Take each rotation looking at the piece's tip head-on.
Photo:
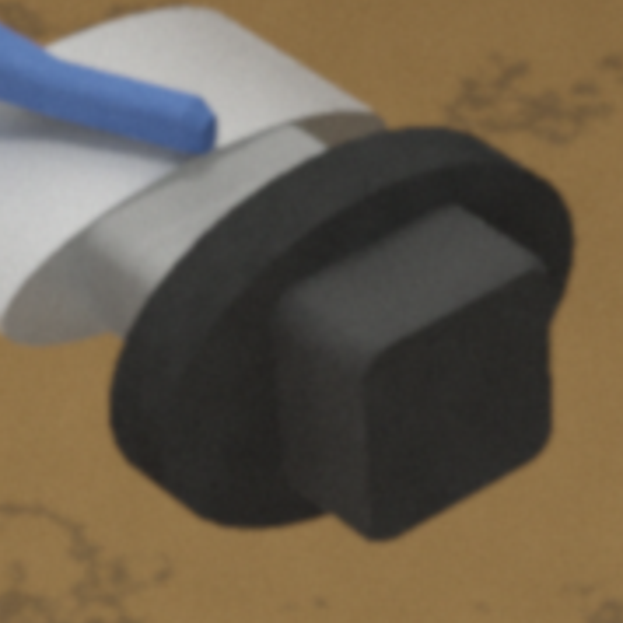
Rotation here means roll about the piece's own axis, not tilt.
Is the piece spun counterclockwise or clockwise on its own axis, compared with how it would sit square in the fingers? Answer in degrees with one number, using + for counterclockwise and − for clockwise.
+6
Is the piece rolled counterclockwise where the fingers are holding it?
Yes
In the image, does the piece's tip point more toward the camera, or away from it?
Toward
